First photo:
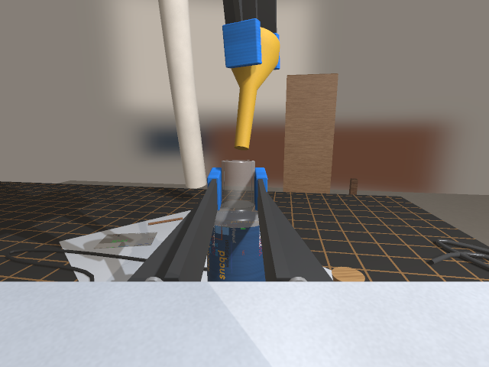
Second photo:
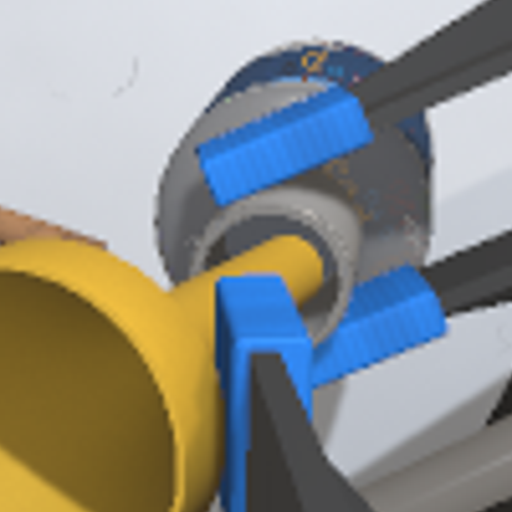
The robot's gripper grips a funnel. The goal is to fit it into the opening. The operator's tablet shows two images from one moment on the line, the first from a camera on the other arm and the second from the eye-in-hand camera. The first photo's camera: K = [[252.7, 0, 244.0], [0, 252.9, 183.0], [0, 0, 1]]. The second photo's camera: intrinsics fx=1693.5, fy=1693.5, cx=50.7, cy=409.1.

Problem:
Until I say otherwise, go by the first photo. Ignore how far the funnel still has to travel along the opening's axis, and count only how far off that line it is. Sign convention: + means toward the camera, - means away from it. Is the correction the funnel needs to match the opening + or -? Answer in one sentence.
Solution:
The correction is -.

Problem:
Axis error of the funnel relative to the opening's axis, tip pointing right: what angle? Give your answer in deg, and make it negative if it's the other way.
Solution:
-7

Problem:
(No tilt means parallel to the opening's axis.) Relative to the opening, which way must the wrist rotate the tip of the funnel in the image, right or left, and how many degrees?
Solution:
Right, 7 degrees

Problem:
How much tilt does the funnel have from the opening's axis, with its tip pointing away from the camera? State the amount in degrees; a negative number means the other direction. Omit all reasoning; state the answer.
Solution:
-15

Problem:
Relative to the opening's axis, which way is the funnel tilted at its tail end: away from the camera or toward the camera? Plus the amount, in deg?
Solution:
Away, 15°
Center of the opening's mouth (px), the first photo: (238, 160)
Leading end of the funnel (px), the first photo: (241, 148)
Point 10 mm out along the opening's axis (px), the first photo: (238, 146)
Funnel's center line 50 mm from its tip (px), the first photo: (249, 77)
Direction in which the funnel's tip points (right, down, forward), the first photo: [-0.11, 0.99, -0.13]
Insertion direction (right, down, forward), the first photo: [0.00, 0.99, 0.14]
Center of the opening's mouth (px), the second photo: (269, 282)
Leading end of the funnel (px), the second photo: (289, 270)
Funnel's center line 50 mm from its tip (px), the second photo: (123, 374)
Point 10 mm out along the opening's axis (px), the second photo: (262, 300)
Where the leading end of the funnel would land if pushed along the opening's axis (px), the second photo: (294, 255)
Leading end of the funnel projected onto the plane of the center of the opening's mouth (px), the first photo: (241, 161)

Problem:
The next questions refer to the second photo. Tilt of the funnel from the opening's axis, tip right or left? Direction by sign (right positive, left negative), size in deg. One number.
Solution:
16

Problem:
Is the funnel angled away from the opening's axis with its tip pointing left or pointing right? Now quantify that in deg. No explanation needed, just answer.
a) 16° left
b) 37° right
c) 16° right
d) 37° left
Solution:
c
